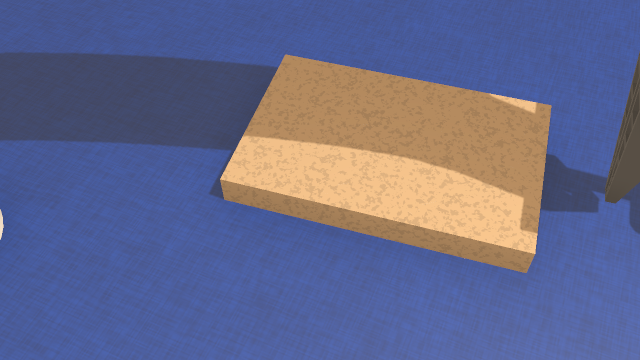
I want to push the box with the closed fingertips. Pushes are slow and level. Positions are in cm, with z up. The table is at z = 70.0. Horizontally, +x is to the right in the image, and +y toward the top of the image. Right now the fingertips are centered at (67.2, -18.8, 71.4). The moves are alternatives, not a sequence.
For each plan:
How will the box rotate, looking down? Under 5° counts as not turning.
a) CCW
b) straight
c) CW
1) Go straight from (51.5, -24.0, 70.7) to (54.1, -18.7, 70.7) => a
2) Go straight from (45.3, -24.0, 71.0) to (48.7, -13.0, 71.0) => c
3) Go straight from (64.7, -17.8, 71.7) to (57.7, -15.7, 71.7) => b
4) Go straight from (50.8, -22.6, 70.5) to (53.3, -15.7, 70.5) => b
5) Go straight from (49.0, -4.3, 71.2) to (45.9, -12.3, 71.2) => a
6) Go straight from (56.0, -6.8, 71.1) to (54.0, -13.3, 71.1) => b
